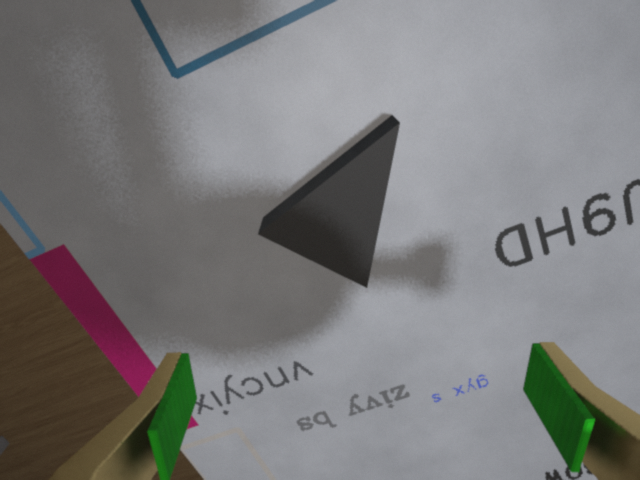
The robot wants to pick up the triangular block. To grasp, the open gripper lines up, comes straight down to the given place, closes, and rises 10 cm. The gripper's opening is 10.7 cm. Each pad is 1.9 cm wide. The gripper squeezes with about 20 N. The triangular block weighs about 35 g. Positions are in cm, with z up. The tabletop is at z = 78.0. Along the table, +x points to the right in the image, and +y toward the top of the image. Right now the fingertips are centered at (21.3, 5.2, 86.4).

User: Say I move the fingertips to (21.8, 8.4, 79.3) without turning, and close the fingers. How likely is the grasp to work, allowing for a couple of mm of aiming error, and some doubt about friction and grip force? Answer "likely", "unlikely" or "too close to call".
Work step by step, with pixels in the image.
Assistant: Open fingertips: (239, 206) and (483, 199)
Their height above the table: 1.3 cm
Way in: clear.
The fingers overlap it by 0.8 cm from their tips.
Width at the pads: 3.8 cm
Once gripped, the pads press on it about 20° from head-on.
Weight: about 35 g
Center of mass: (339, 211), 0.6 cm horizontally from the middle of where it's gripped
The pads can hold that.
Answer: likely

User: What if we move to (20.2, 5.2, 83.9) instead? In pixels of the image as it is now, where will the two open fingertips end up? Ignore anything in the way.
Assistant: (183, 330) and (470, 321)

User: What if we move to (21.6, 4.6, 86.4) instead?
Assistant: (204, 387) and (532, 379)
